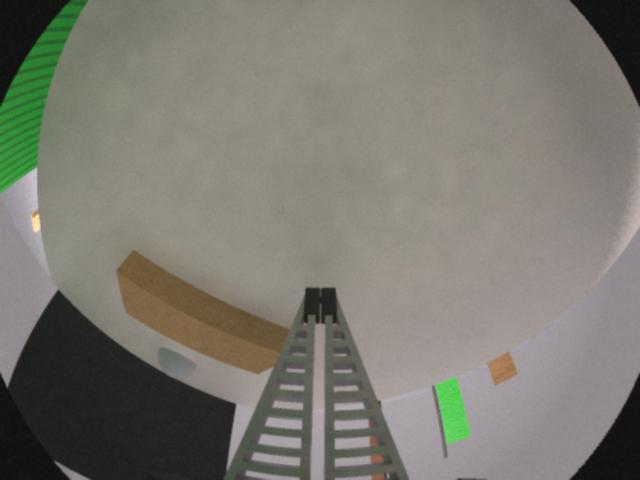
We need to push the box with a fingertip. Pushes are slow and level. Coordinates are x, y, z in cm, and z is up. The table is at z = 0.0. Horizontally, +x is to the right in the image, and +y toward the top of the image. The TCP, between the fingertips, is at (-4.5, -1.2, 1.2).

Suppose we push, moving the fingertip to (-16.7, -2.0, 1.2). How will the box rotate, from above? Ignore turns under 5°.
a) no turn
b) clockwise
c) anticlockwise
c
